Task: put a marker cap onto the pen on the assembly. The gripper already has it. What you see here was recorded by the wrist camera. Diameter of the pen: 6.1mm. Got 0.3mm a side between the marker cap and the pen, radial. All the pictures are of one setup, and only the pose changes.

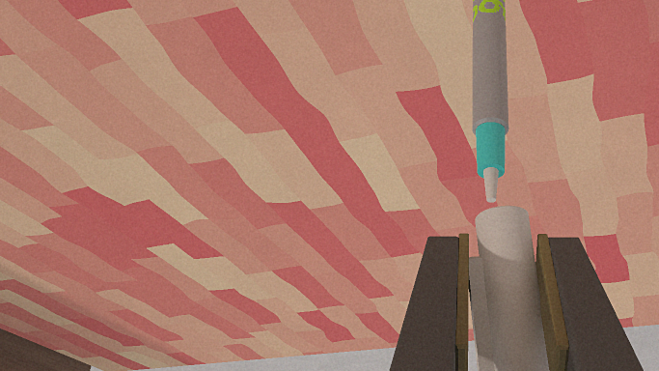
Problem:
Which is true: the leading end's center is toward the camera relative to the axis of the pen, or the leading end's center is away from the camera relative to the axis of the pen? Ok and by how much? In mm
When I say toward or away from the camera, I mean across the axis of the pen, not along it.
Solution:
toward, 7.9 mm
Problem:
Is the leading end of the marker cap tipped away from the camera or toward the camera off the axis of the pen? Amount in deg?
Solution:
toward, 8.5°
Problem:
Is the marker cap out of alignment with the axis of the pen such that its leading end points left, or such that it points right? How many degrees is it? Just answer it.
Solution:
left, 5.8°
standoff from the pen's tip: 8.3 mm

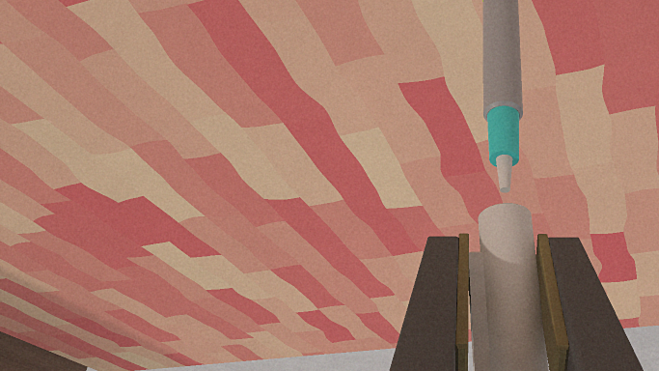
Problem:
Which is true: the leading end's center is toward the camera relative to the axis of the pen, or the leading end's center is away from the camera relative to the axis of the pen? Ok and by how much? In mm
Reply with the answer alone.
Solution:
away, 2.4 mm
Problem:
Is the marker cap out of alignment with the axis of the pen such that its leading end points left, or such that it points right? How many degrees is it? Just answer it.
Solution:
left, 3.2°
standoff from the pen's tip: 3.9 mm

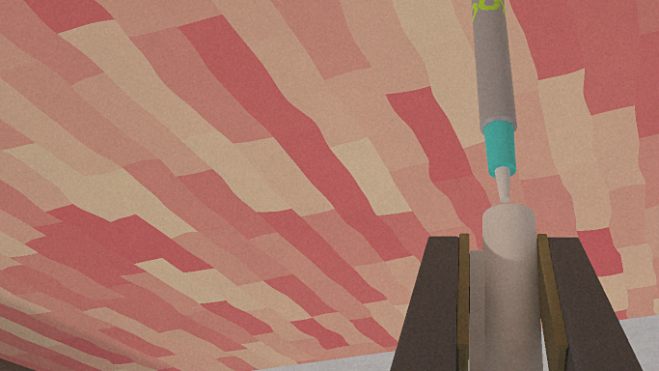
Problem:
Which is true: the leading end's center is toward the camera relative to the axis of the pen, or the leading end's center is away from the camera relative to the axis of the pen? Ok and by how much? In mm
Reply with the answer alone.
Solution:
toward, 5.3 mm
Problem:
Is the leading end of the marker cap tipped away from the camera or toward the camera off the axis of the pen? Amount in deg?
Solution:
away, 0.3°
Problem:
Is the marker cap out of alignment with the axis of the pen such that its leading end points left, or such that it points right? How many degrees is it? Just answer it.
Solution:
right, 3.0°
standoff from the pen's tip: 6.8 mm

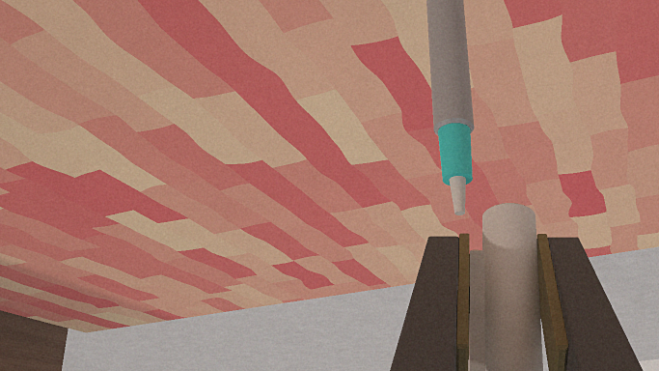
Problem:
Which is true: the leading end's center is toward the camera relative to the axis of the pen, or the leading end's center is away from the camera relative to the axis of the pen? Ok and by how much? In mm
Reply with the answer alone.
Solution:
away, 1.2 mm
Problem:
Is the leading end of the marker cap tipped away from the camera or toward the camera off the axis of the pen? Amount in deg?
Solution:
away, 7.8°
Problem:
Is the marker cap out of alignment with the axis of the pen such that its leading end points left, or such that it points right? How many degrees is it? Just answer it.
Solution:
right, 3.9°
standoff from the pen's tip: 0.8 mm

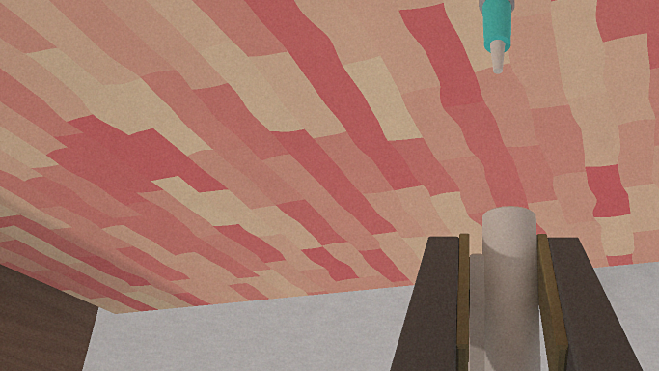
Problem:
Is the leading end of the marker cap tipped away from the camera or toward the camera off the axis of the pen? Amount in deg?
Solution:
toward, 5.7°
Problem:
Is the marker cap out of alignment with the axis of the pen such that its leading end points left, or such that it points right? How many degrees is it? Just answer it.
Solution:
right, 0.3°
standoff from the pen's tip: 32.3 mm

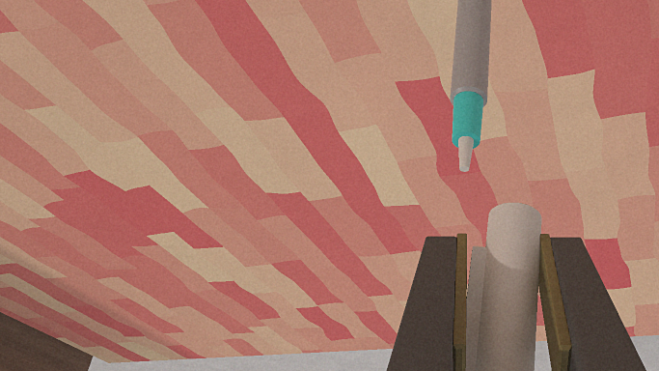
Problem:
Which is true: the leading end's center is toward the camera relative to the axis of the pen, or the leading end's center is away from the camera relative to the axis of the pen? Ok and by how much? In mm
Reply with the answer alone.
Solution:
toward, 1.0 mm
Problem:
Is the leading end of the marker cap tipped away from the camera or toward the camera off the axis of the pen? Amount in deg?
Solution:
away, 1.4°
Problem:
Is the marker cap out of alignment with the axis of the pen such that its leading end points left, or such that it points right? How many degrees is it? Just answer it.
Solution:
right, 2.9°
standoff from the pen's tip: 10.8 mm

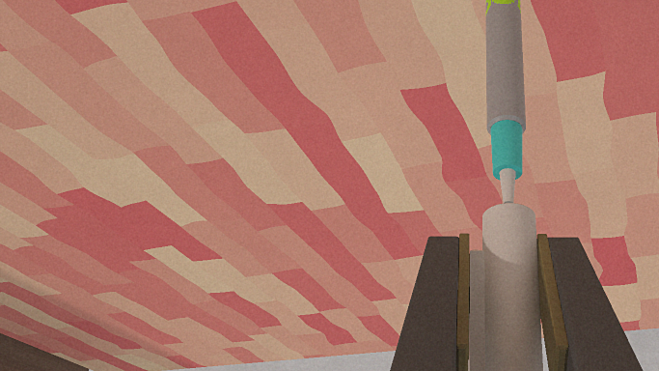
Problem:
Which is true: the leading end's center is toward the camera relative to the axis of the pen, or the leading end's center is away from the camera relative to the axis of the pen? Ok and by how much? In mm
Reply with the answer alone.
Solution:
0.0 mm
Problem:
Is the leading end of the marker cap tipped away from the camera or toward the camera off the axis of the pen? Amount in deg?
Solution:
0.0°
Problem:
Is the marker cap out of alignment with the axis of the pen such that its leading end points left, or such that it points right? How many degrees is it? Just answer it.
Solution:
0.0°
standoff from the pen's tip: 2.6 mm

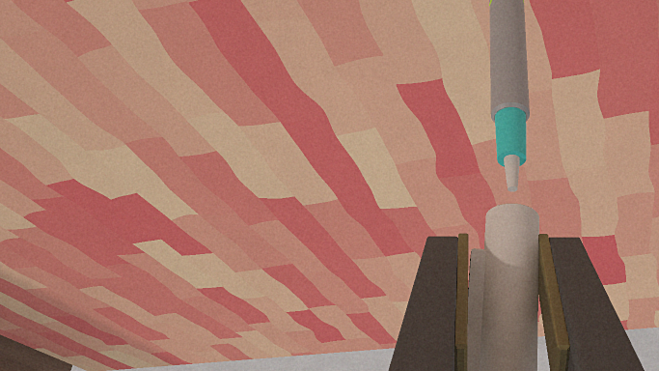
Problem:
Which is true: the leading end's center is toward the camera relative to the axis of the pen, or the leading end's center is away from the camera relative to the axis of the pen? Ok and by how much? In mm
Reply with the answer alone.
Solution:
toward, 0.1 mm
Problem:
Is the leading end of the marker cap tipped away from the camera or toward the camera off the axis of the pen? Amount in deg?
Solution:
toward, 1.1°
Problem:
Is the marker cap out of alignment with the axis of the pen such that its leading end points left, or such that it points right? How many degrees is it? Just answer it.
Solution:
right, 3.3°
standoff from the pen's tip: 5.8 mm
